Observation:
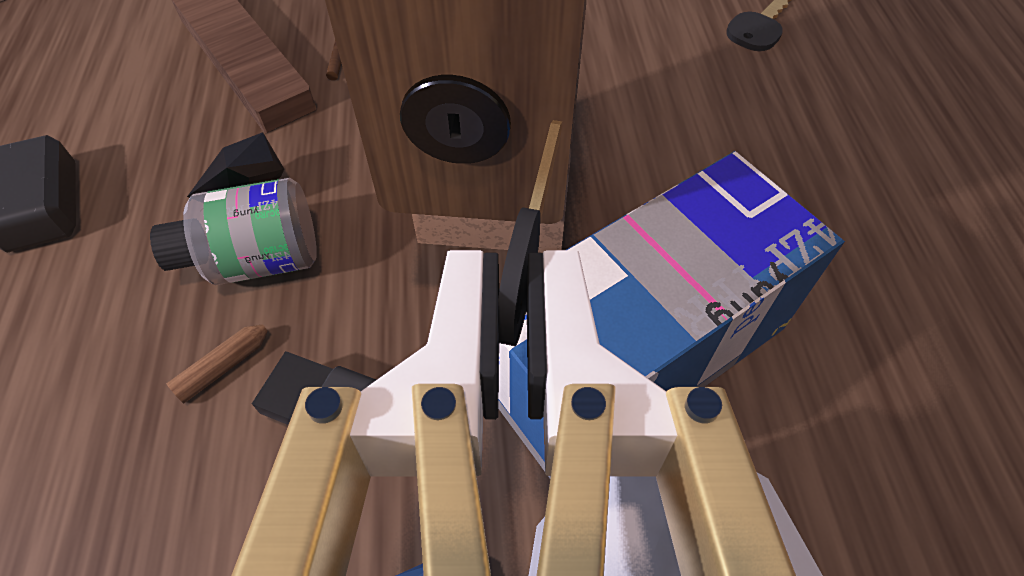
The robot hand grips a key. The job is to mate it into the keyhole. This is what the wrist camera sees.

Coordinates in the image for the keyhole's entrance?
(454,126)

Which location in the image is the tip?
(557,124)

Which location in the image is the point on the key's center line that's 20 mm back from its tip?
(537,206)

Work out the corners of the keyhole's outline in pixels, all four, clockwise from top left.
(447,113), (459,113), (461,138), (450,138)

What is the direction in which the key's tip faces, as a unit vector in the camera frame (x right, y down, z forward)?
[0.22, -0.85, 0.48]

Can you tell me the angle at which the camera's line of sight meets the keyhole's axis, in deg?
44.7

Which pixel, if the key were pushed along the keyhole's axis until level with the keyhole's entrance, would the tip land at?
(559,99)

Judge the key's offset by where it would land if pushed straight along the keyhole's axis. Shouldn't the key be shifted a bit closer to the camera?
No

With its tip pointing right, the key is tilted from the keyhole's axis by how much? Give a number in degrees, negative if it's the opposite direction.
6.4

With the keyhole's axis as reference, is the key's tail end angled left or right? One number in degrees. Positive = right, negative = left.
-6.4

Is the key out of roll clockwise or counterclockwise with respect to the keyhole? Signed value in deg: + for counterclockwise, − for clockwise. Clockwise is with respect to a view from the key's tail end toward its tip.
0.0

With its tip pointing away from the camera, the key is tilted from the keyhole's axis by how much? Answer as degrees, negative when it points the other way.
-4.3
